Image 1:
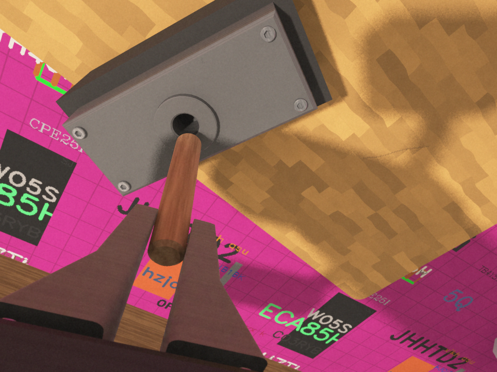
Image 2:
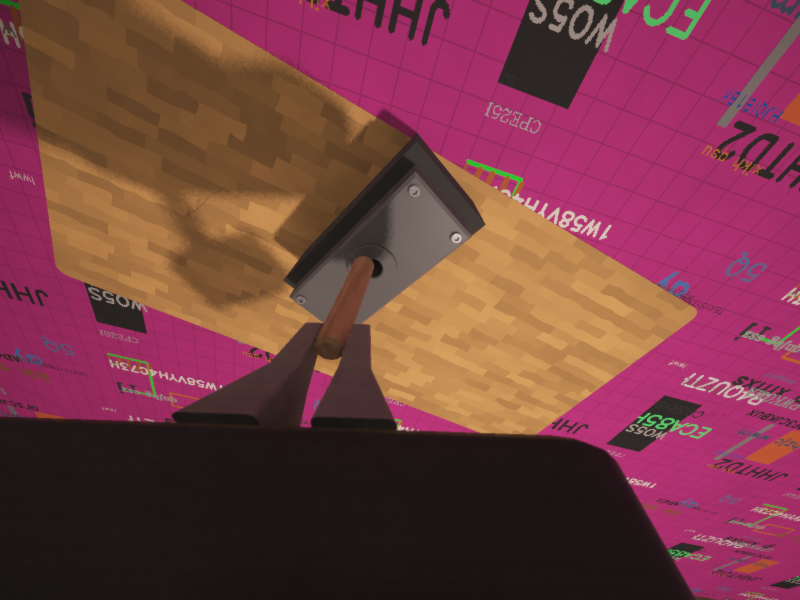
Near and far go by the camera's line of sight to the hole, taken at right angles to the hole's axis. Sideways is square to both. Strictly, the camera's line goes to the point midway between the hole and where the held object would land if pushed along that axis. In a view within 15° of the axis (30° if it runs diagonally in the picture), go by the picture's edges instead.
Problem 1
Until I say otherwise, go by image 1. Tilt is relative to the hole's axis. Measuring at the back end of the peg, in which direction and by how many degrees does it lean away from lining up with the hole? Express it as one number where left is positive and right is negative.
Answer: -2.5°
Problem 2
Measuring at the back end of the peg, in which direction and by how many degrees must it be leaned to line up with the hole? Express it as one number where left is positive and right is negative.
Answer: +2.5°
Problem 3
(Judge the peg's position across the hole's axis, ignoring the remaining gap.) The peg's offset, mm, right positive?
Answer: 3.2 mm
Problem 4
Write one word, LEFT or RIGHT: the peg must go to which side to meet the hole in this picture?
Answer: LEFT
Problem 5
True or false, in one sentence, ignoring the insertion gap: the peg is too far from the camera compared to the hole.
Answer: True, it is too far from the camera.
